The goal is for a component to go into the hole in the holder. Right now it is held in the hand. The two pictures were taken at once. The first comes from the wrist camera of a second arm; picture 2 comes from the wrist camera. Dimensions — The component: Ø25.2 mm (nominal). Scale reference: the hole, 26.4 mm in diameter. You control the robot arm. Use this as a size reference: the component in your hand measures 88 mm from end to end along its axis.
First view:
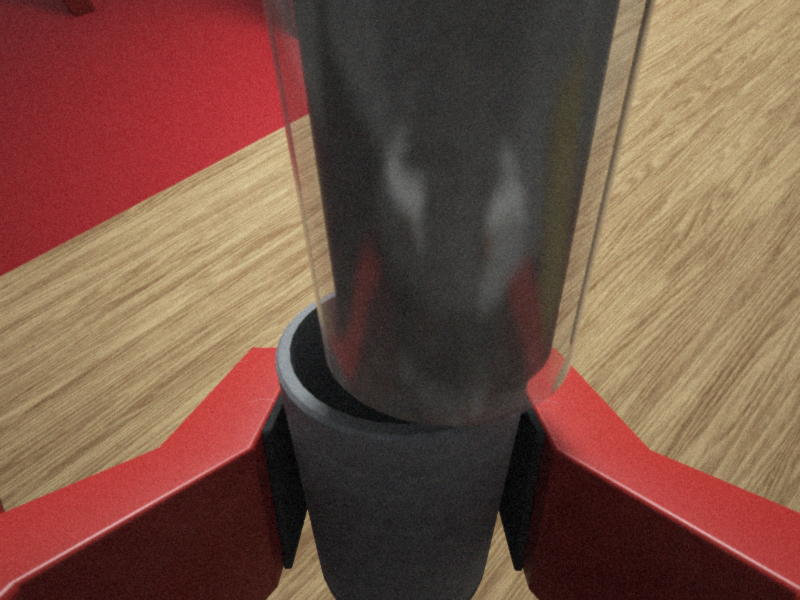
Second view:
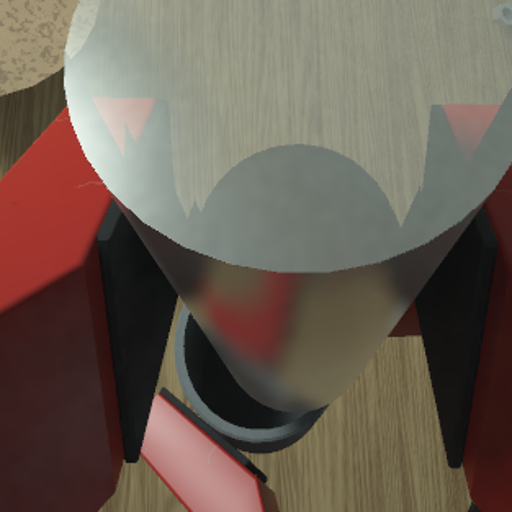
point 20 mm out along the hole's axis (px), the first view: [403, 161]
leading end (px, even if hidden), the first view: [443, 340]
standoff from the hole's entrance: 2.2 mm
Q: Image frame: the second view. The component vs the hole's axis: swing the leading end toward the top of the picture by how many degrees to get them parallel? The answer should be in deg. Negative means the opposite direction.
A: -1
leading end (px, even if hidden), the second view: [295, 325]
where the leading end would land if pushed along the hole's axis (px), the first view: [442, 356]
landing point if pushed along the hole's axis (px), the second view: [295, 327]
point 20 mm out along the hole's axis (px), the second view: [262, 310]
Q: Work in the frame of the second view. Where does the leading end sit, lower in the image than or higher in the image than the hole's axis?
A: higher
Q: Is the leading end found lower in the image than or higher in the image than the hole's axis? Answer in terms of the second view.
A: higher
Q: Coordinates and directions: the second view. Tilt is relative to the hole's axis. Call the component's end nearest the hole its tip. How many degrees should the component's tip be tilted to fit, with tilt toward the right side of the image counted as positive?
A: -2°
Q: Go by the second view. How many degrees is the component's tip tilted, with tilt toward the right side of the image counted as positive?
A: 2°
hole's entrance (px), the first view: [403, 335]
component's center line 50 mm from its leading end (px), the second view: [297, 236]
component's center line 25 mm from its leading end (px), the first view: [448, 71]
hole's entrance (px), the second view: [262, 337]
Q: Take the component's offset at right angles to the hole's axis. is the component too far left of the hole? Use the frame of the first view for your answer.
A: no
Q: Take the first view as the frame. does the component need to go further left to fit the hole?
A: yes
